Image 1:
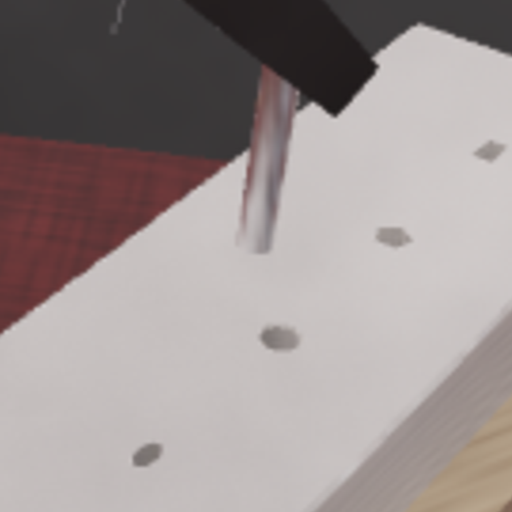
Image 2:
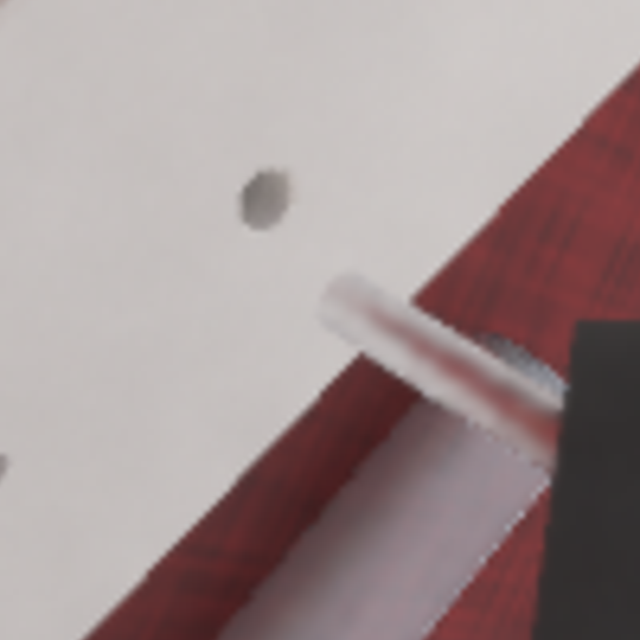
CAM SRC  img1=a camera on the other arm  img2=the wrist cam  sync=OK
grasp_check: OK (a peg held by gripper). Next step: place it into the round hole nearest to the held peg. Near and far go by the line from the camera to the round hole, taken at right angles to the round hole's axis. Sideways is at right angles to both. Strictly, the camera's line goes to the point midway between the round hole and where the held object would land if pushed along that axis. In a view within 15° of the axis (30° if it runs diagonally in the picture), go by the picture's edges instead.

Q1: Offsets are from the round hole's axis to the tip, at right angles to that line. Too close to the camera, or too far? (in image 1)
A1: Too close.
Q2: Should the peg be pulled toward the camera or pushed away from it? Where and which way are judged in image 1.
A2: pushed
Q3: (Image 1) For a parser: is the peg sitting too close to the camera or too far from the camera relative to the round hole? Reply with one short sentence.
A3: It is too close to the camera.
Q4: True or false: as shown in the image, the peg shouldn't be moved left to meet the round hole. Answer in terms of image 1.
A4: True
